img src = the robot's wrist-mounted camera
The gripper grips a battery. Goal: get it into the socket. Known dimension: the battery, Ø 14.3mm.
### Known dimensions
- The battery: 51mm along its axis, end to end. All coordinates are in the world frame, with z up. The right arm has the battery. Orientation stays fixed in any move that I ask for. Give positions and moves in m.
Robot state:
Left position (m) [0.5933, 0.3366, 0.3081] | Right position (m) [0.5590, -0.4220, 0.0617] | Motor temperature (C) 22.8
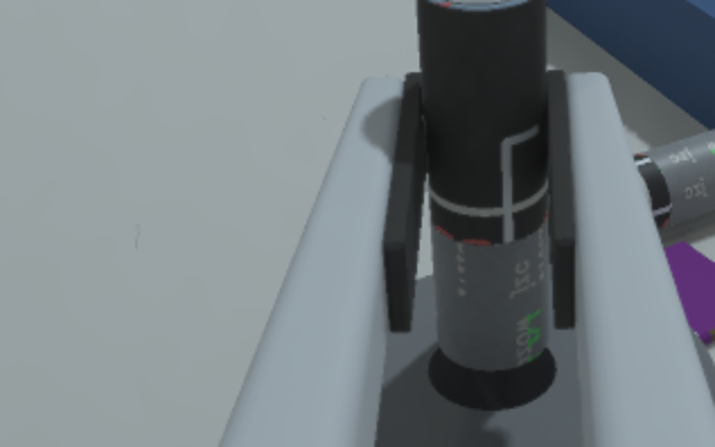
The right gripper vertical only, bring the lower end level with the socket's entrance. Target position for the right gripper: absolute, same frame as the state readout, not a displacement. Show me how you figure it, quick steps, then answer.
Now at [0.5590, -0.4220, 0.0617]
Move by [0.0000, 0.0000, -0.0022]
x: 0.5590 + 0.0000 = 0.5590
y: -0.4220 + 0.0000 = -0.4220
z: 0.0617 - 0.0022 = 0.0595
Answer: [0.5590, -0.4220, 0.0595]
